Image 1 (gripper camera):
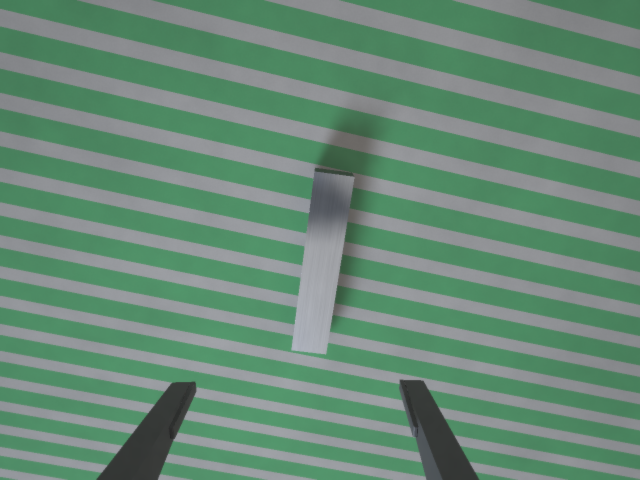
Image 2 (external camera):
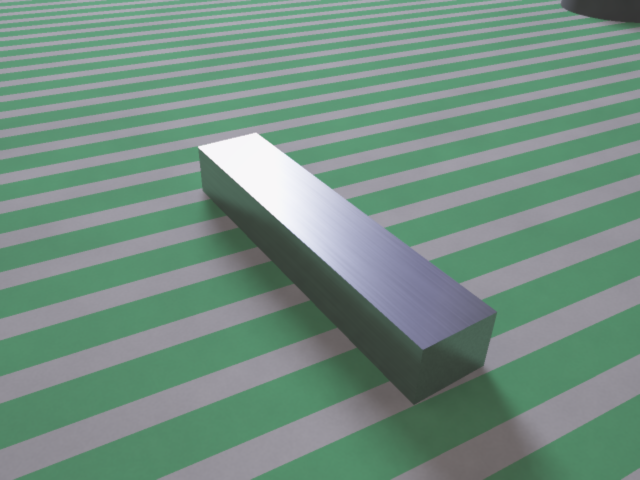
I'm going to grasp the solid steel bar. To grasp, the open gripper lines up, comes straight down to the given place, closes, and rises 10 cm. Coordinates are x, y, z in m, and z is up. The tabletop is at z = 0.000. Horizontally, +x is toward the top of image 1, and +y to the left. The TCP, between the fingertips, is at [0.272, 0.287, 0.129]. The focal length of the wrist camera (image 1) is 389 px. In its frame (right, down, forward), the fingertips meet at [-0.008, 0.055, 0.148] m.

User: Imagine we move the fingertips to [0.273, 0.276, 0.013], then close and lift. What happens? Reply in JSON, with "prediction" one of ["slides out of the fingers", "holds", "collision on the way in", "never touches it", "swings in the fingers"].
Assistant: {"prediction": "holds"}
